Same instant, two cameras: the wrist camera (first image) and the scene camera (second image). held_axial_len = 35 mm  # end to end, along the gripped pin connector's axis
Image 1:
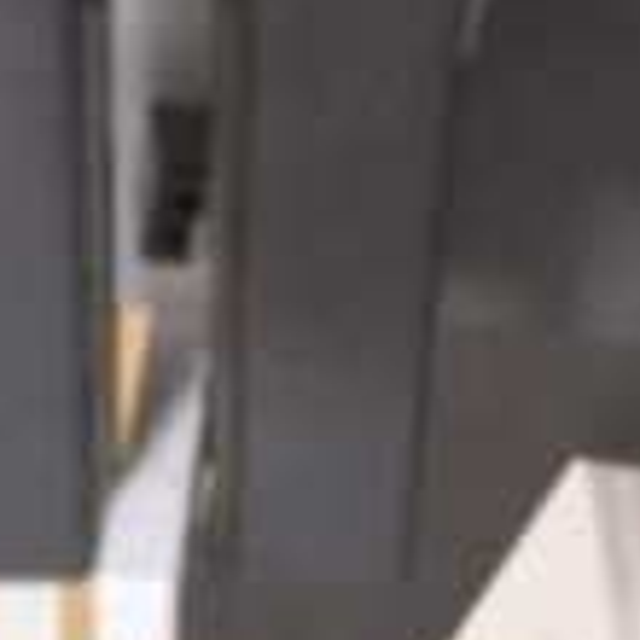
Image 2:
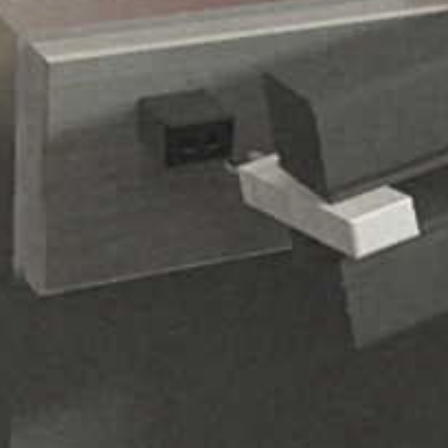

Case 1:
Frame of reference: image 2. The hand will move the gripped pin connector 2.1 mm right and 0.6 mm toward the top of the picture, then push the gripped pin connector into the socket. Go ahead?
Not yet. That move goes the wrong way. Tilt the gripped pin connector's back end 10° toward the bottom of the picture, pivoting on its leading end. Turn it 11° clockwise, as seen from its back end. Move the gripped pin connector 2.1 mm left and 0.6 mm toward the top of the picture. Then push it straight in.
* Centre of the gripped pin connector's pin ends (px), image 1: (203, 240)
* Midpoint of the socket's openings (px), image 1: (183, 221)
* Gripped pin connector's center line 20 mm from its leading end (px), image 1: (168, 442)
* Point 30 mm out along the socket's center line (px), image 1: (224, 539)
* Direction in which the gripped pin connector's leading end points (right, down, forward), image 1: [0.09, -0.58, 0.81]
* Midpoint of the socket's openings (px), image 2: (201, 142)
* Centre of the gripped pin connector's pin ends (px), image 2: (240, 160)
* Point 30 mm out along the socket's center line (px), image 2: (319, 250)
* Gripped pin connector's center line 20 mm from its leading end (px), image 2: (319, 197)
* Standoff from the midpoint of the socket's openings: 5.3 mm
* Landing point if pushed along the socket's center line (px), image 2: (221, 142)
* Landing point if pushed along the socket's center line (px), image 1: (196, 193)
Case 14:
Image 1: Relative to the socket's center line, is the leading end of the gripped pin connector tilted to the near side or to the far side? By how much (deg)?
Far side, 3°
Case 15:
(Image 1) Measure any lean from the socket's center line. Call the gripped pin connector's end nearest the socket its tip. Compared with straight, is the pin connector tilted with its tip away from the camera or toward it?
It's tilted with its tip away from the camera.
